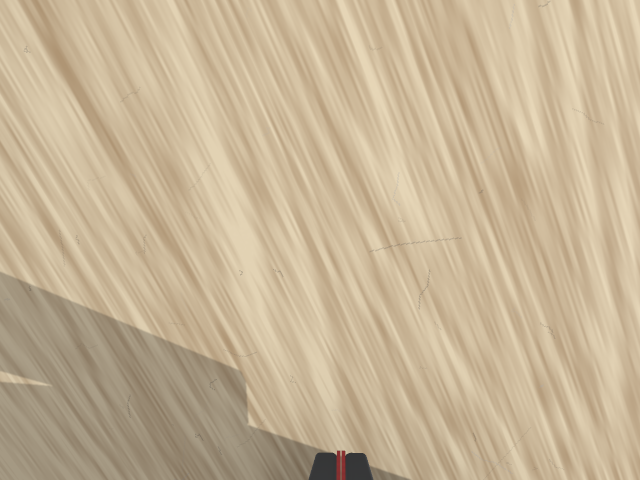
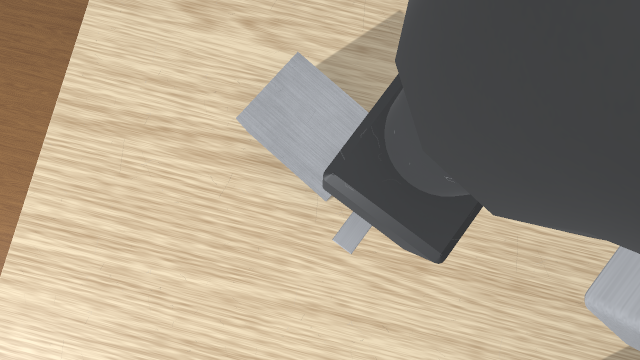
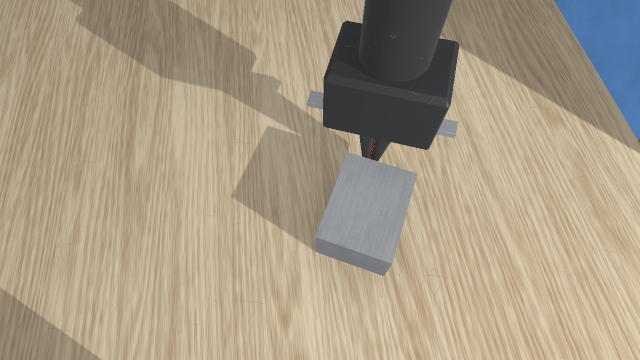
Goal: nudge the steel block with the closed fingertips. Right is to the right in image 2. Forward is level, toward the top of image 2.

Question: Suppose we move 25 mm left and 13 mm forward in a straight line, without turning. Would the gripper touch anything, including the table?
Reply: Yes.
